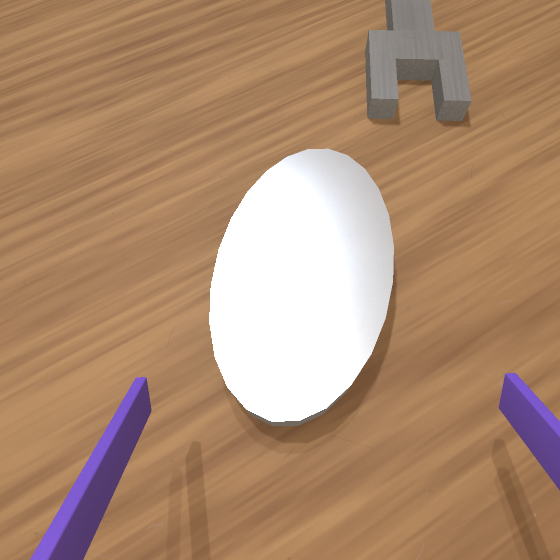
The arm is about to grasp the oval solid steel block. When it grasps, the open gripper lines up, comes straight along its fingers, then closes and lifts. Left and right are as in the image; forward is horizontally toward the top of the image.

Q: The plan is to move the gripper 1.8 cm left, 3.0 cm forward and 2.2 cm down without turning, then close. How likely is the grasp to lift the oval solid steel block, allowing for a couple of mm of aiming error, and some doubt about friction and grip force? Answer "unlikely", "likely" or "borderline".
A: borderline

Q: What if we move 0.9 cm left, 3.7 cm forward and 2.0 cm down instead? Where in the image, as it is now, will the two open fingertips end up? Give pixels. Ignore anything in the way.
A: (154, 302) and (429, 298)

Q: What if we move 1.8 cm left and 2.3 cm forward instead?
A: (101, 320) and (425, 316)

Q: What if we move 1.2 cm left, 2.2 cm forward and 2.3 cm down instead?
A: (145, 343) and (425, 339)
